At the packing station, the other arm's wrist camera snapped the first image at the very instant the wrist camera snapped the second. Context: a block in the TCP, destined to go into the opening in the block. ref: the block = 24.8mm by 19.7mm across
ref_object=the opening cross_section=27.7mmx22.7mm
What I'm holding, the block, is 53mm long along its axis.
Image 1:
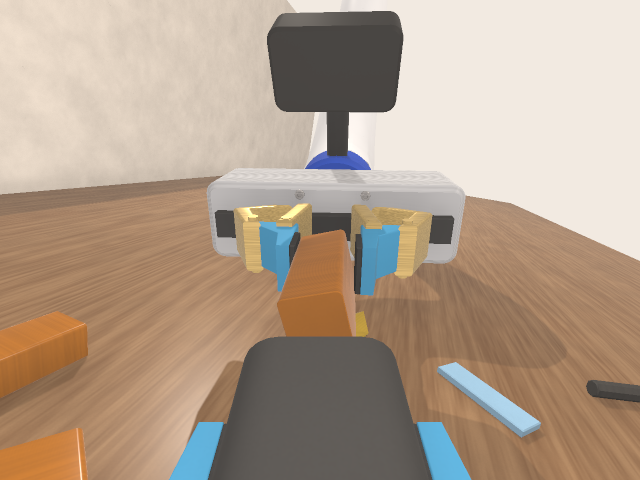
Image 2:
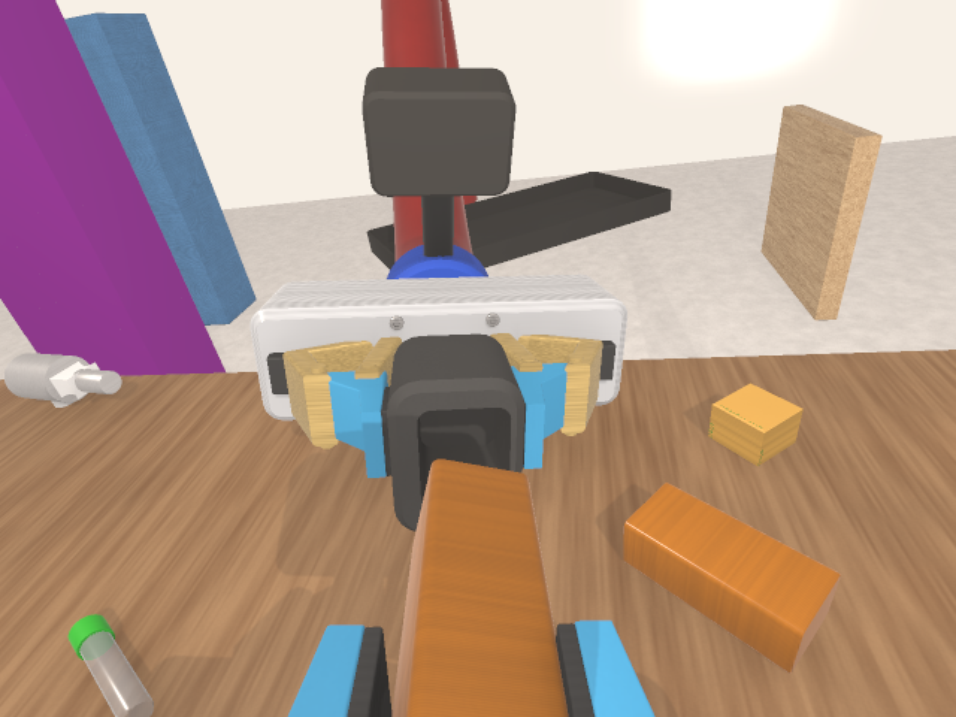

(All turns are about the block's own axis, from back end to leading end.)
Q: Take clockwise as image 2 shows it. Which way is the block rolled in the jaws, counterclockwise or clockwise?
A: Clockwise
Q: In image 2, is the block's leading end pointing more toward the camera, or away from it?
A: Away
